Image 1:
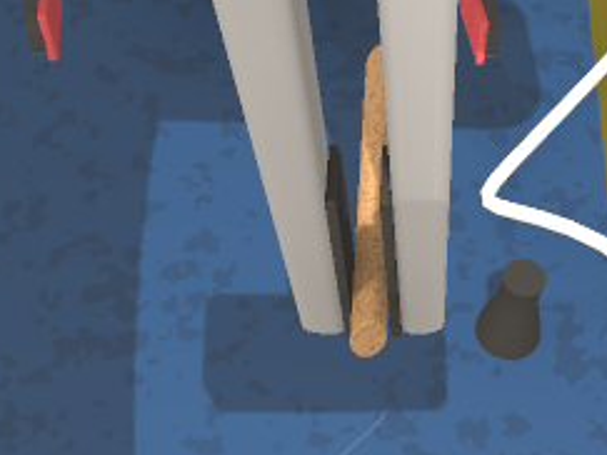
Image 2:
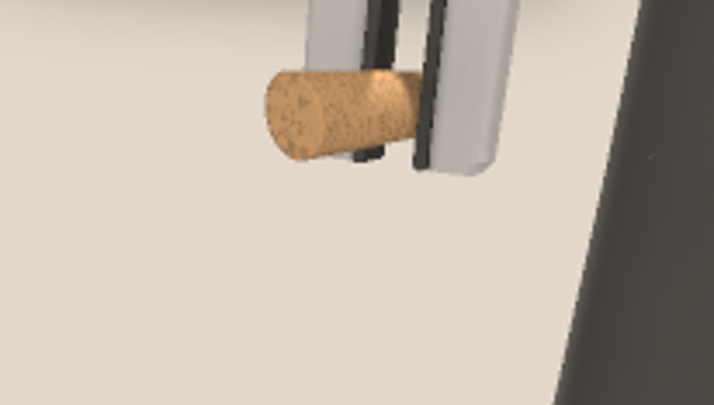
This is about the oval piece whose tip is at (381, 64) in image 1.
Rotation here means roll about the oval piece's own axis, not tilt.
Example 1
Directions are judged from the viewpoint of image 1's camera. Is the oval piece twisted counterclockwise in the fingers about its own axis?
No
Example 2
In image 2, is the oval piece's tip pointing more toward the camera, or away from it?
Toward
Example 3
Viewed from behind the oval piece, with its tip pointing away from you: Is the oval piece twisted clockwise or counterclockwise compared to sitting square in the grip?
Clockwise
